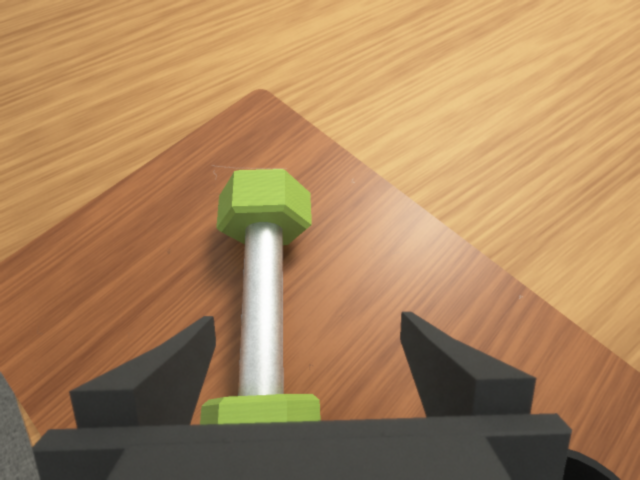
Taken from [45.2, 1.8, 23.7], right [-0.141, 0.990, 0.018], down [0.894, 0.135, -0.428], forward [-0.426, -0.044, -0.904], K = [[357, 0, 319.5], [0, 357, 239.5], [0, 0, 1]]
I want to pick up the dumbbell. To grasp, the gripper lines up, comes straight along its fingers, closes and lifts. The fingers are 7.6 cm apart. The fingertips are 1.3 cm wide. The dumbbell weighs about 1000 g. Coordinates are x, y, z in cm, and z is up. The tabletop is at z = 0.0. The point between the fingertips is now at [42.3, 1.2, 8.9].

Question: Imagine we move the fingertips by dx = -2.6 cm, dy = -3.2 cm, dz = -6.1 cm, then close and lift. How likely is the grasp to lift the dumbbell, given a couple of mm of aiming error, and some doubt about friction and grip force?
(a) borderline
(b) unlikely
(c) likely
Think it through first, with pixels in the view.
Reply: Open fingertips: [198, 299] and [326, 296]
Their height above the table: 2.9 cm
Way in: clear.
The fingers overlap it by 1.9 cm from their tips.
Width at the pads: 2.3 cm
Once gripped, the pads press on it head-on.
Weight: about 1000 g
Center of mass: [262, 305]
The pads can hold that.
Answer: c

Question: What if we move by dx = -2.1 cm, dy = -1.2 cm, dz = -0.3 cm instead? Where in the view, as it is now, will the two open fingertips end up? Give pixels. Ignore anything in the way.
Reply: [204, 279] and [375, 275]

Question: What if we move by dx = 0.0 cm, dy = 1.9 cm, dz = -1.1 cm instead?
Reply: [263, 341] and [437, 336]
